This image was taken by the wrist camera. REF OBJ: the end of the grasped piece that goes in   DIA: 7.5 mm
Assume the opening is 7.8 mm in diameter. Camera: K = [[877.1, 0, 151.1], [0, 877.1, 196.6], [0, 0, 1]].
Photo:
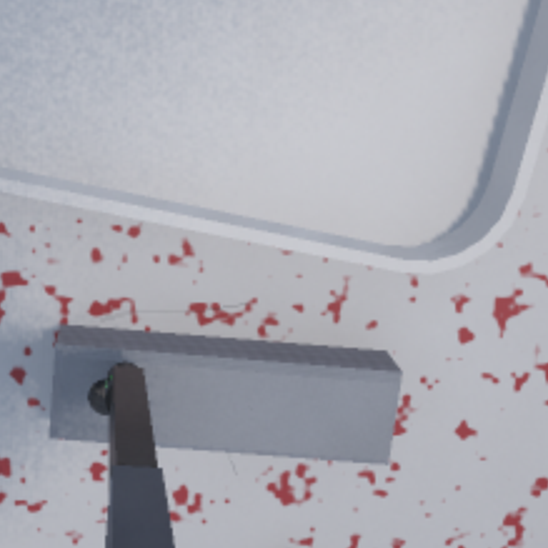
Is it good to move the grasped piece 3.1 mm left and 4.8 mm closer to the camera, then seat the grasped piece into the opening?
Not yet. That move goes the wrong way. Swing the grasped piece's tail end 7° farther from the camera, pivoting on its leading end. Move the grasped piece 3.1 mm left and 4.8 mm farther from the camera. Then push it straight in.
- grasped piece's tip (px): (125, 380)
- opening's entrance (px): (107, 397)
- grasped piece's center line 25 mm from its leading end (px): (128, 425)
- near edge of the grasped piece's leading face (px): (126, 361)
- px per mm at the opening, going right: 5.2
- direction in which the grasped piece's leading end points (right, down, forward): [-0.05, -0.08, 1.00]
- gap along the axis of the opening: 2.8 mm
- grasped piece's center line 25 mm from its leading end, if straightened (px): (122, 442)
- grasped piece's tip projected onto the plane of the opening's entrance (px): (125, 374)
